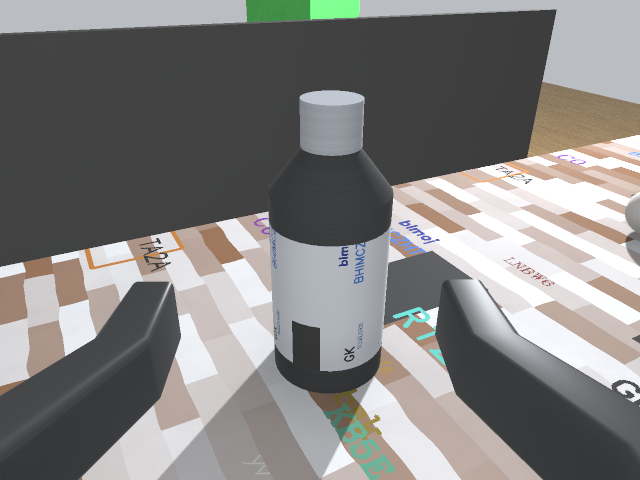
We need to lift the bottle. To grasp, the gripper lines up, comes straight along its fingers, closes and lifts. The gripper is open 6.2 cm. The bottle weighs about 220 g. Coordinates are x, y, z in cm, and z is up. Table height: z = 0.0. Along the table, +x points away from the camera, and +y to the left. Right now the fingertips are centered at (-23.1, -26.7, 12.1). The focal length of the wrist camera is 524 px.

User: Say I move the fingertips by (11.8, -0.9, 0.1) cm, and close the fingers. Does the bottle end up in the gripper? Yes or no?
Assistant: No

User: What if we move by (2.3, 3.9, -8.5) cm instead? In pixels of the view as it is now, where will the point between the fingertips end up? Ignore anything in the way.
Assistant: (201, 468)

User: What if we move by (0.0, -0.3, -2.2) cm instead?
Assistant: (319, 381)
